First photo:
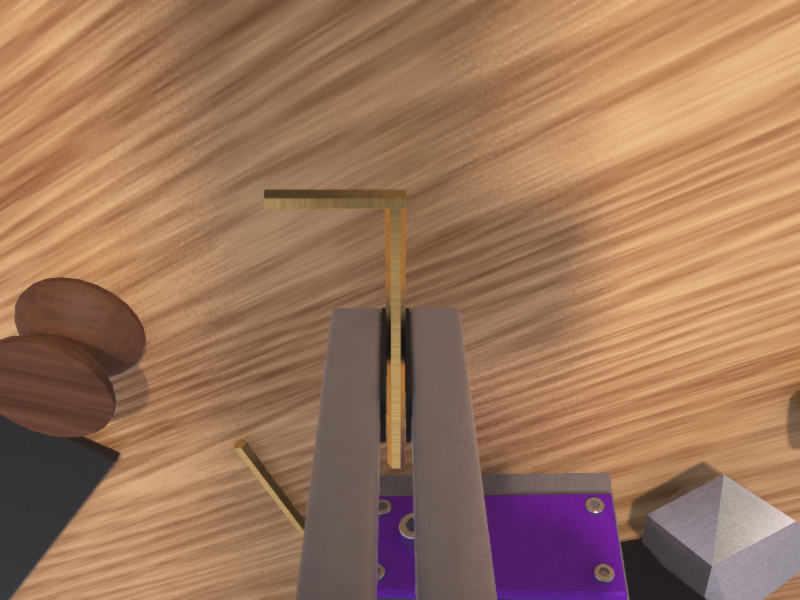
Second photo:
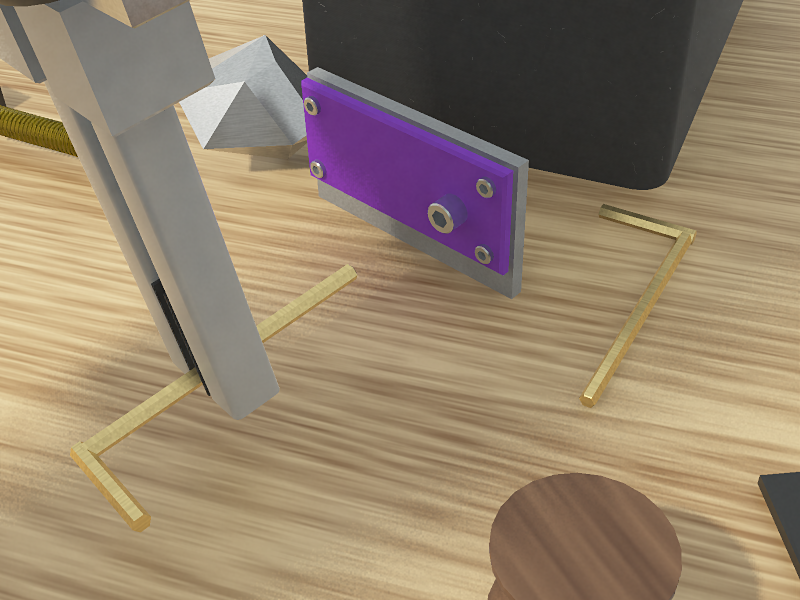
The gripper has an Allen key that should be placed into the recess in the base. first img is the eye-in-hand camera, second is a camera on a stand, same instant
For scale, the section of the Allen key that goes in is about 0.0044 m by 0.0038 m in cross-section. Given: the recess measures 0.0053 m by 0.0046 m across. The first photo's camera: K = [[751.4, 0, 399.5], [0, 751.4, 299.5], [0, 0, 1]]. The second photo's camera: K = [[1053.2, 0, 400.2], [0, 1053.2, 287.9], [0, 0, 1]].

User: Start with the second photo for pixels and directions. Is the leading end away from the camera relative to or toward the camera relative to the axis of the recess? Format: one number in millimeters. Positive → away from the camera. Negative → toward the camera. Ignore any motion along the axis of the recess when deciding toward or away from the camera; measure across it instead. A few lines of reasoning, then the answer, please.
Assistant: The second photo: leading end at (352, 271), recess at (439, 219)
The first photo: leading end at (396, 463), recess at (414, 524)
Let g be the gap along the axis, d the offset away from the second photo's camera, and s the offset downward in the second photo
s ≈ -1.7 mm
In the second photo it looks 24.6 mm out along the axis: 0.79 g + 0.61 d = 24.6
In the first photo it looks -1.3 mm across the axis (right is positive): 0.83 d - 0.56 s = -1.3
Solving: g = 33.2 mm, d = -2.7 mm
Final answer: -2.7
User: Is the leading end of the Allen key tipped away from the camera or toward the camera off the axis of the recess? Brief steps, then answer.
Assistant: Leading end at (352, 271)
50 mm back along its center line: (183, 386)
If it were straight, that would be at (193, 381)
The difference has a component of 14.6 px away from the camera
At about 1.67 px/mm, that's 14.6 / 1.67 = 8.7 mm
Its tail end leans asin(8.7 / 50) = 10° that way, so its leading end points toward the camera
Final answer: Toward
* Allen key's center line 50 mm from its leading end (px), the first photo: (395, 304)
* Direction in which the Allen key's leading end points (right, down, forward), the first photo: [0.00, 0.83, 0.55]
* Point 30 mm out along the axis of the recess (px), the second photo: (360, 274)
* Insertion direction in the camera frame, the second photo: [0.67, -0.49, 0.55]
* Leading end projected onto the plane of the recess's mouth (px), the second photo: (440, 210)
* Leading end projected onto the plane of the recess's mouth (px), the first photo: (411, 534)
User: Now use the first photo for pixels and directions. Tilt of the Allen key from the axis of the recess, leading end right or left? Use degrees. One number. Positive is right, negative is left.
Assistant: -9
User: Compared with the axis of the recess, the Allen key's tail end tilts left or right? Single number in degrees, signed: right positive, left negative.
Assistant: 9
